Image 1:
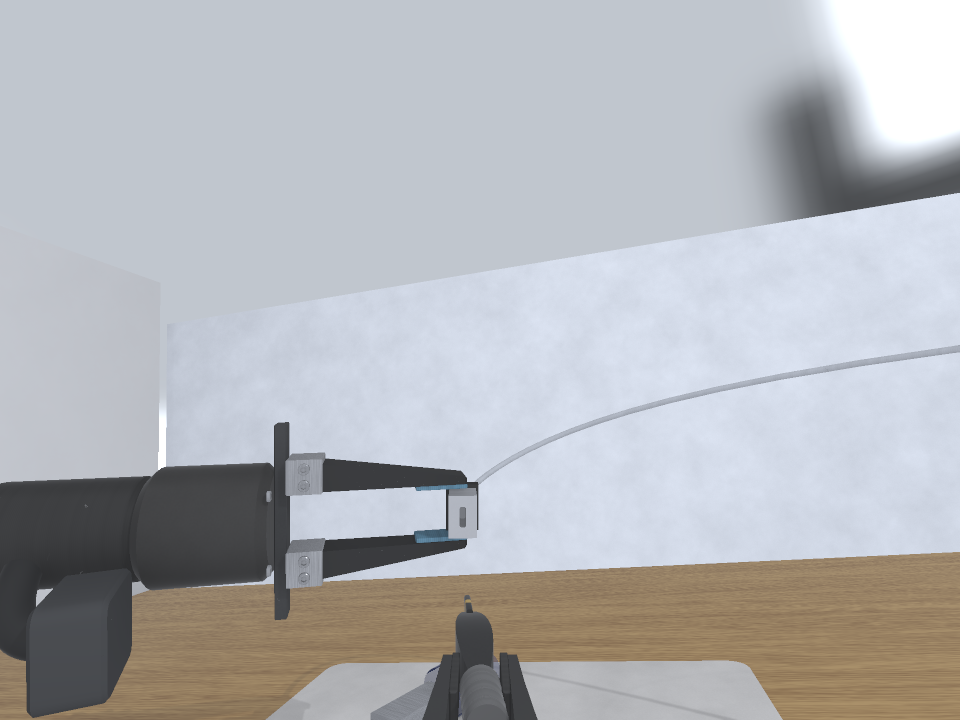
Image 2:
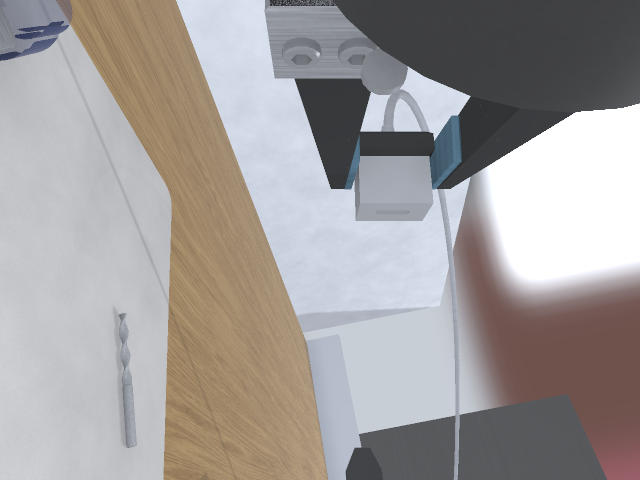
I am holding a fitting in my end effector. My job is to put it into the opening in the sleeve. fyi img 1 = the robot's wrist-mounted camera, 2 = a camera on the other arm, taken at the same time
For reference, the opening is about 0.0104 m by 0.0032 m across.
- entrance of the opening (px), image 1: [462, 517]
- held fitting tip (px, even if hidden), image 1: [466, 601]
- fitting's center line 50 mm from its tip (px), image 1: [478, 676]
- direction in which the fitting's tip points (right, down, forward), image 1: [-0.09, 0.04, 0.99]
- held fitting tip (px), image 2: [362, 447]
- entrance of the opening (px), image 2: [392, 212]
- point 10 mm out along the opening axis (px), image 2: [394, 243]
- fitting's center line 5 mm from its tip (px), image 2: [363, 468]
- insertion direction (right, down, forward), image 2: [0.00, -0.95, 0.32]
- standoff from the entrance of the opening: 65.9 mm
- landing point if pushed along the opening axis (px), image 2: [354, 212]
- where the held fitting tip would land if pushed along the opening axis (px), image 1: [463, 540]

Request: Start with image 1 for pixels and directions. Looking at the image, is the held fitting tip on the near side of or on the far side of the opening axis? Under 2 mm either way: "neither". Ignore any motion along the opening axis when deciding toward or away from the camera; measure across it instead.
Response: far side

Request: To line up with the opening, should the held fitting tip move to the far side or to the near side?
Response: near side

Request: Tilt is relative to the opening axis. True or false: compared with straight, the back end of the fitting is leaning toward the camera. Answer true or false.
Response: true

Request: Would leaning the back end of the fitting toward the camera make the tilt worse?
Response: Yes
